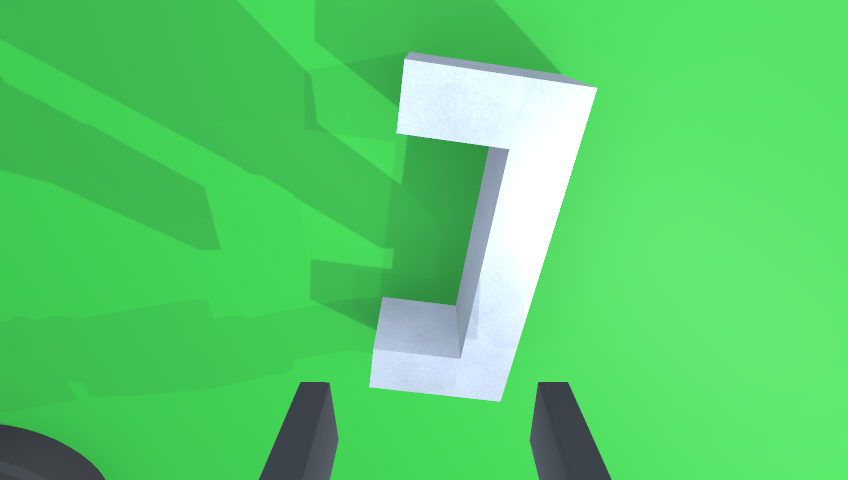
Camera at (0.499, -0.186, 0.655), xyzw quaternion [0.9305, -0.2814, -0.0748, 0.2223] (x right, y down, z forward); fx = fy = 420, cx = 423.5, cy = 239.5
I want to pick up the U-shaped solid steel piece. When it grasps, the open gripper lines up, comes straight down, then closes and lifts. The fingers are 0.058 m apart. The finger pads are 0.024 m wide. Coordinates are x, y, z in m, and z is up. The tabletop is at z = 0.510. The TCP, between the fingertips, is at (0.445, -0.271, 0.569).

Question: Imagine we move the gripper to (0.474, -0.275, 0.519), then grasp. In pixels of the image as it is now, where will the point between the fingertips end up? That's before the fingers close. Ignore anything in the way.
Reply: (503, 282)

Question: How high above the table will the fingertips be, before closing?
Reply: 0.009 m

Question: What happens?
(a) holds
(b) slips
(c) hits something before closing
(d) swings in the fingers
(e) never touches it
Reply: a
